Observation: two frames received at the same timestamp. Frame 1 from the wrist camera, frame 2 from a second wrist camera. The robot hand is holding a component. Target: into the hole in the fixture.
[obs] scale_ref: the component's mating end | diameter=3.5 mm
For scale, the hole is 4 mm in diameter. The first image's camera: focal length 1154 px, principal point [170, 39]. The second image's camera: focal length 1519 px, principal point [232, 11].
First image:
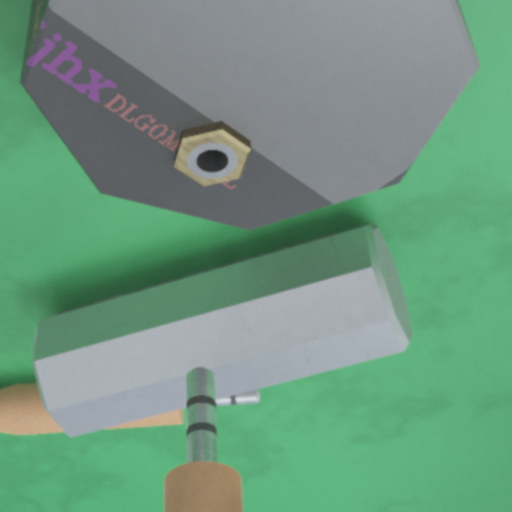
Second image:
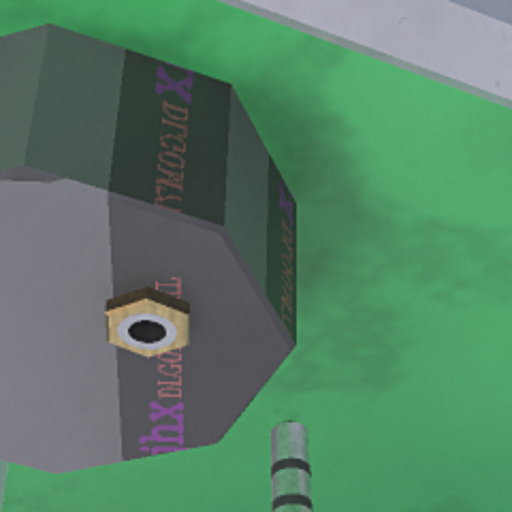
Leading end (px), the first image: [200, 372]
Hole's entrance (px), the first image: [212, 160]
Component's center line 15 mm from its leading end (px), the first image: [203, 489]
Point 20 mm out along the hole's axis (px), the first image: [218, 288]
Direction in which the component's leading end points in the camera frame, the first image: [0.00, -0.65, 0.76]
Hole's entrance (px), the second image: [147, 331]
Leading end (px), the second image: [289, 428]
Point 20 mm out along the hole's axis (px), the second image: [131, 505]
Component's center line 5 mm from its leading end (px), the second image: [291, 477]
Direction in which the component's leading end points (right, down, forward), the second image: [0.00, -0.65, 0.76]
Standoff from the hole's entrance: 18.0 mm
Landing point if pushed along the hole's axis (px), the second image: [290, 270]
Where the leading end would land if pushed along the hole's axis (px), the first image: [197, 258]
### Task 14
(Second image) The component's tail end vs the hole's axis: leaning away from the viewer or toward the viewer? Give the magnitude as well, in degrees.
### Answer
Toward, 1 degree
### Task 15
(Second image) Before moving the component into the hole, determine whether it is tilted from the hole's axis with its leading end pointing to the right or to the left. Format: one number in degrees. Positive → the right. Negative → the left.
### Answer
-2
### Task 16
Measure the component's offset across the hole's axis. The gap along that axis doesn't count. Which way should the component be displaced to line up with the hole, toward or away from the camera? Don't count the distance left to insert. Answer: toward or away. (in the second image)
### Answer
away
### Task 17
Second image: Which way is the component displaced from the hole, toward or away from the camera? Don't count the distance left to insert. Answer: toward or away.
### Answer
toward
